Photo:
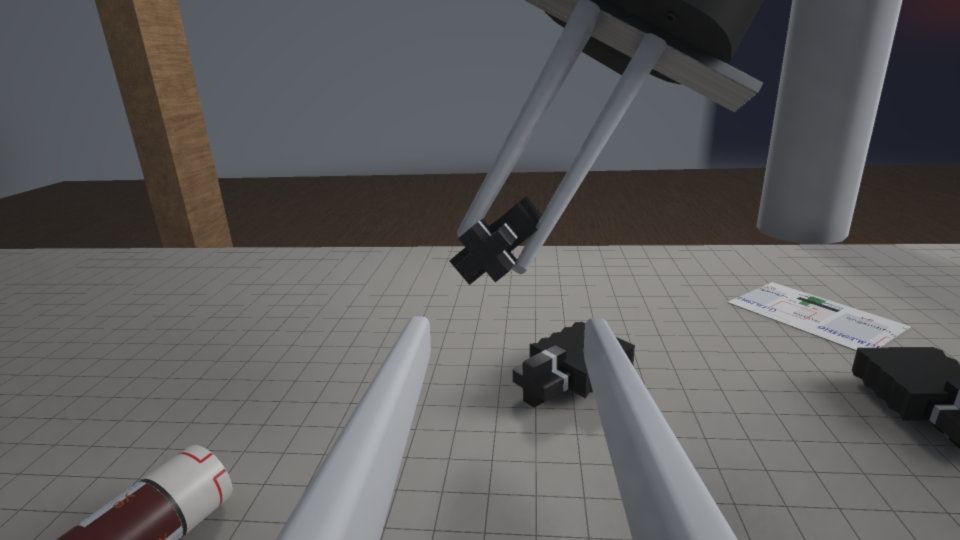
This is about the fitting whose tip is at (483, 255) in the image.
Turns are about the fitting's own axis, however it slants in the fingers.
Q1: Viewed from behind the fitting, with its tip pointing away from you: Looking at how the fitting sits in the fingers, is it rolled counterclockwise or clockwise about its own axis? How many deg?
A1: Counterclockwise, 21.1 degrees

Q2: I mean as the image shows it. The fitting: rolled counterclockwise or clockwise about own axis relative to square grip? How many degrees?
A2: Clockwise, 21.1 degrees

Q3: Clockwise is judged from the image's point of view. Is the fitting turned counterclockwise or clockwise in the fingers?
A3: Clockwise
